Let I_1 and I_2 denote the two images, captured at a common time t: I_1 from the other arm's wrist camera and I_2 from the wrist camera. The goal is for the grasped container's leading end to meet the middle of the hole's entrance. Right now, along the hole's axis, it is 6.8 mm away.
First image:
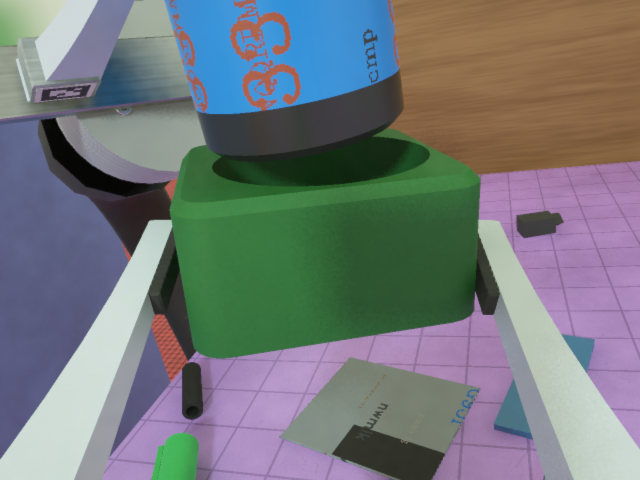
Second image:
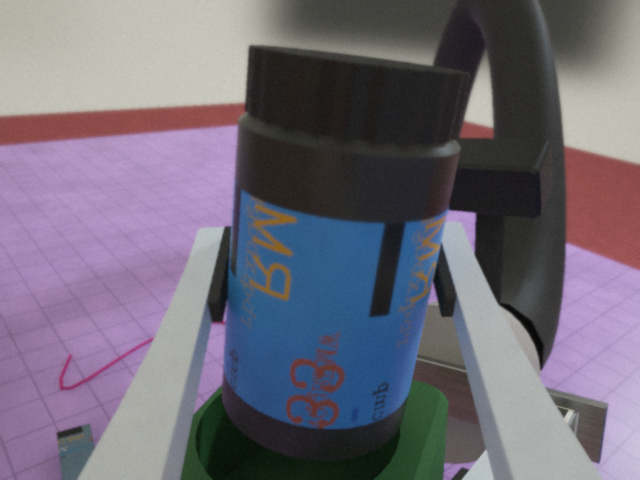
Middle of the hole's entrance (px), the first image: (320, 156)
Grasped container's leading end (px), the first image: (306, 130)
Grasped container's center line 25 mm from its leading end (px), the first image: (282, 12)
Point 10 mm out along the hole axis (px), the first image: (317, 113)
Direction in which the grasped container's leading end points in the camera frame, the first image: [0.18, 0.89, 0.43]
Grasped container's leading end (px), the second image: (313, 398)
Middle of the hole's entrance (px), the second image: (298, 423)
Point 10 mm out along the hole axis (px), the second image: (296, 390)
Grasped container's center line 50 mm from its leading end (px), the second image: (339, 207)
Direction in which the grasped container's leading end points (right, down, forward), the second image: [-0.12, 0.93, 0.36]
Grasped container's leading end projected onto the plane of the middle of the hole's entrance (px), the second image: (314, 421)
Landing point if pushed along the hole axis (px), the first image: (308, 159)
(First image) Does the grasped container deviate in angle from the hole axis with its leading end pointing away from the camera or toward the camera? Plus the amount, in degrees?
Away, 4.1°
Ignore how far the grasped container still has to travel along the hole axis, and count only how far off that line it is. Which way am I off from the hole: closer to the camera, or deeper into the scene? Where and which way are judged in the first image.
Closer to the camera.
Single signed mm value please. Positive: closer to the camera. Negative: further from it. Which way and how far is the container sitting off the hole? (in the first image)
3
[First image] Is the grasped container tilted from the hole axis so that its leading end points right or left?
Right
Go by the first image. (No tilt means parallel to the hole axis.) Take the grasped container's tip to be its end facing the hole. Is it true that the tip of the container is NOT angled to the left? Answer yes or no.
yes
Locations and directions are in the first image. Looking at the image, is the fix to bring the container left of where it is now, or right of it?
The fix is to bring it right.
